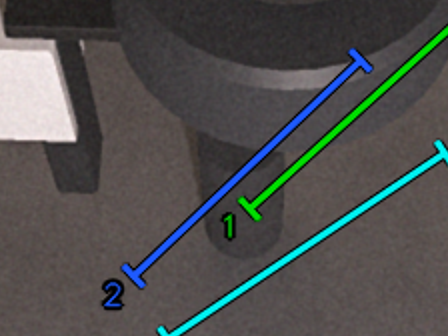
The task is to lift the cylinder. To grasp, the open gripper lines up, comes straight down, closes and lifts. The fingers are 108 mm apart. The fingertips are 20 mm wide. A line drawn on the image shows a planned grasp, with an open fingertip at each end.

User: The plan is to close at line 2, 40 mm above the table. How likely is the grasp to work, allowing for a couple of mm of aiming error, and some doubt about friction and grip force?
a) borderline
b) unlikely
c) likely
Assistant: c
